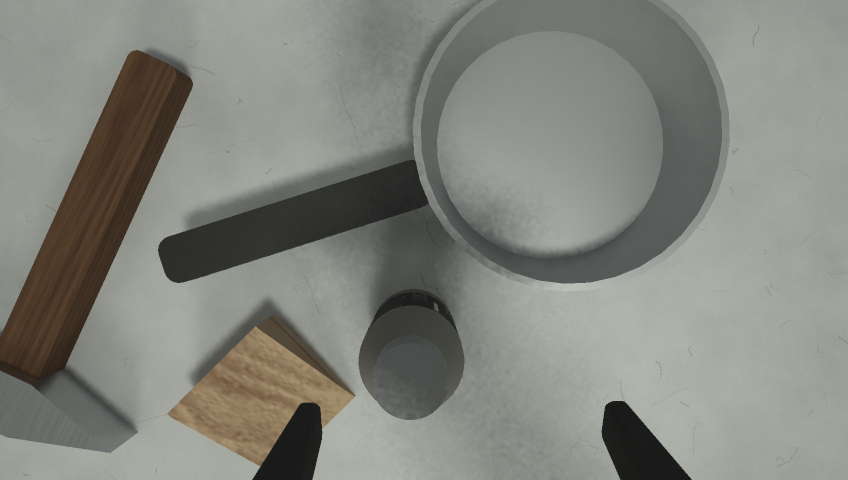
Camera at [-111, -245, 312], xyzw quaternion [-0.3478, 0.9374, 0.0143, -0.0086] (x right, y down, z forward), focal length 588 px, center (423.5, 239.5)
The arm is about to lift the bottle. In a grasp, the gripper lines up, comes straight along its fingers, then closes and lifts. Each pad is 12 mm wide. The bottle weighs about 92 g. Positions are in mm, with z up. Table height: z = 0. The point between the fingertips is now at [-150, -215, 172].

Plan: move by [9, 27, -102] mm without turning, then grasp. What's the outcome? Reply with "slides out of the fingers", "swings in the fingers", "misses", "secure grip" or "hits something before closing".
secure grip

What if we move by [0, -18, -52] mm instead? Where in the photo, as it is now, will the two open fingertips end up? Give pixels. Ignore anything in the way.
[384, 325] and [590, 324]

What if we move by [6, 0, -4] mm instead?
[306, 401] and [581, 399]

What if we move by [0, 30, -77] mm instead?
[303, 411] and [486, 410]
